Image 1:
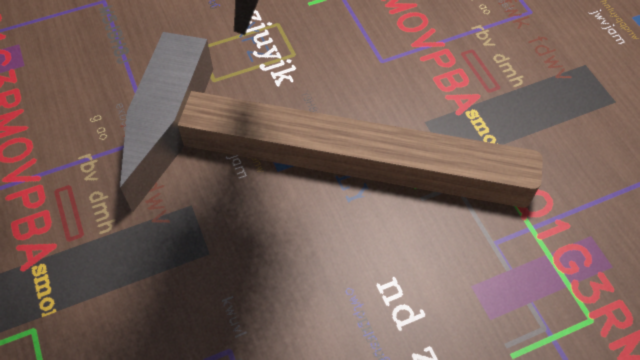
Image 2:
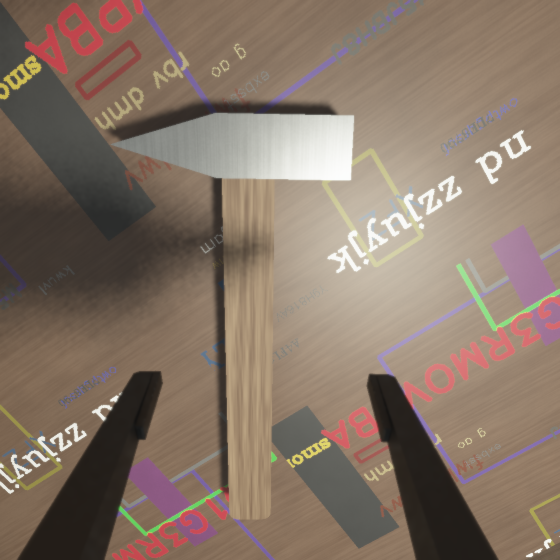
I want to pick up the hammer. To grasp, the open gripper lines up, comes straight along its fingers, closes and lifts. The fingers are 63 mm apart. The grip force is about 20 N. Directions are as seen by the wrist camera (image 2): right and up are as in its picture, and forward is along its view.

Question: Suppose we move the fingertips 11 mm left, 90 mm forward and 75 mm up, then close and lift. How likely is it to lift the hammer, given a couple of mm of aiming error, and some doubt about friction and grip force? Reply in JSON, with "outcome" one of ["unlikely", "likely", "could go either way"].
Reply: {"outcome": "could go either way"}
